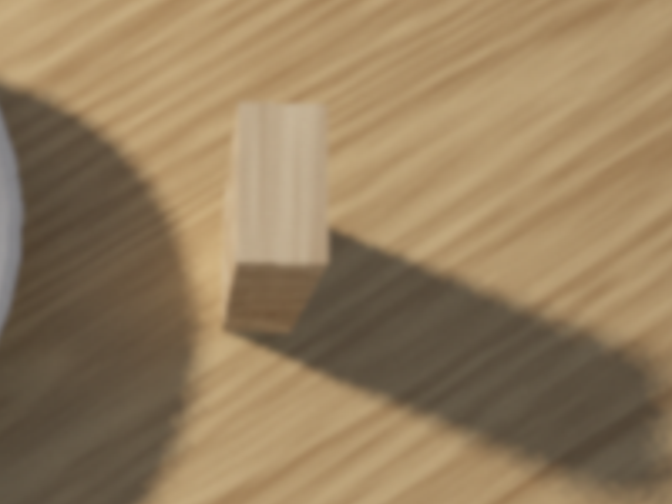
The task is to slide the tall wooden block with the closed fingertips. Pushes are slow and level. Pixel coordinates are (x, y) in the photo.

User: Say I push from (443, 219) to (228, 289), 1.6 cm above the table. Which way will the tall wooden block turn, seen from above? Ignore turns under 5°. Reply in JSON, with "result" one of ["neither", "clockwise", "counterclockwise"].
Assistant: {"result": "clockwise"}
